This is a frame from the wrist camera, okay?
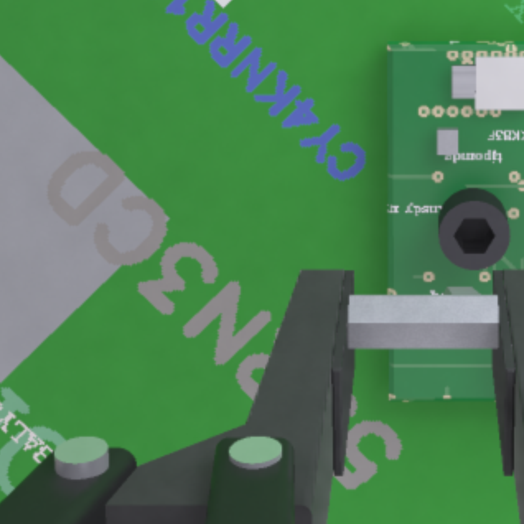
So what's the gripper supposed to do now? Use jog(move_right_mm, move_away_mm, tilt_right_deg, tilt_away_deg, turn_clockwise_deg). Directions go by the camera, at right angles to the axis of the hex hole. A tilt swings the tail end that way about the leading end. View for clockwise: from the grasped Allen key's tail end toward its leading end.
jog(3.5, 3.5, -2, 17, 0)
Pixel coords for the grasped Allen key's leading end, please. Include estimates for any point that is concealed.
(459, 307)
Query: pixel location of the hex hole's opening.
(474, 235)
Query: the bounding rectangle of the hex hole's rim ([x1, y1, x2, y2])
[454, 218, 494, 253]
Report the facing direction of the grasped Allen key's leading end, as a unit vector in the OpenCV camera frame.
[0.00, 0.12, 0.99]
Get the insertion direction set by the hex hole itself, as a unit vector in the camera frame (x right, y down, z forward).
[0.00, -0.18, 0.98]
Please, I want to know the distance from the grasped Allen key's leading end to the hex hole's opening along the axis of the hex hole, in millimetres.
45.2 mm
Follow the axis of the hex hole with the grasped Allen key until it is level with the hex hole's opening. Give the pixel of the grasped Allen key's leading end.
(452, 218)
